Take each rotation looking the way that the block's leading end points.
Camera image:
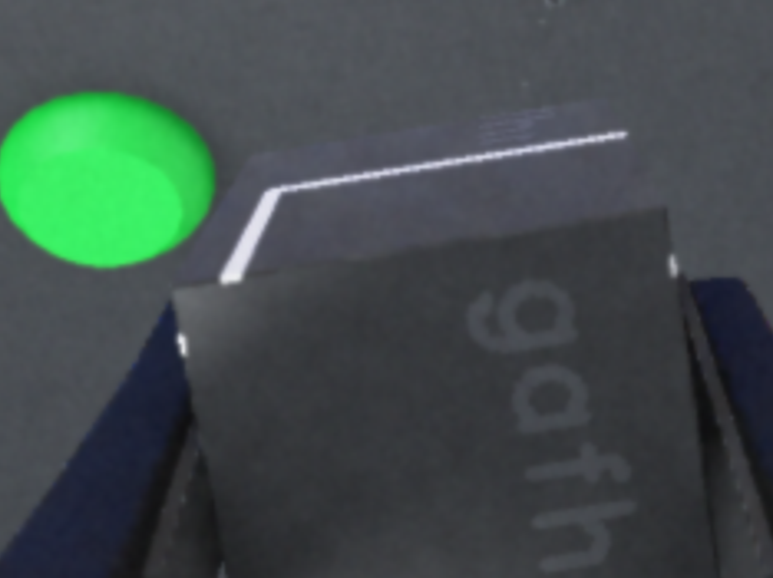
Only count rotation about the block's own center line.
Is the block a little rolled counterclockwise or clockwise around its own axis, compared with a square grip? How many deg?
9° counterclockwise
